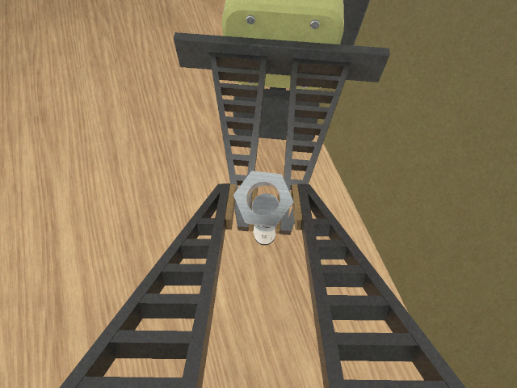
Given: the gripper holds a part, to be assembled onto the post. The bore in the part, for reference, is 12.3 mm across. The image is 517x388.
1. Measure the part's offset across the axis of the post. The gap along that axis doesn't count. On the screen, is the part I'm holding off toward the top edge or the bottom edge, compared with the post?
top
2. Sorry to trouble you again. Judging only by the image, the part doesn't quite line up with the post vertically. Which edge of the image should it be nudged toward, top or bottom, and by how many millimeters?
Bottom, 1 mm
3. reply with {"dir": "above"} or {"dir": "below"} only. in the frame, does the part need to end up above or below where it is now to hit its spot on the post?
{"dir": "below"}
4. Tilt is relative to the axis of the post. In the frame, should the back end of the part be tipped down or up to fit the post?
up
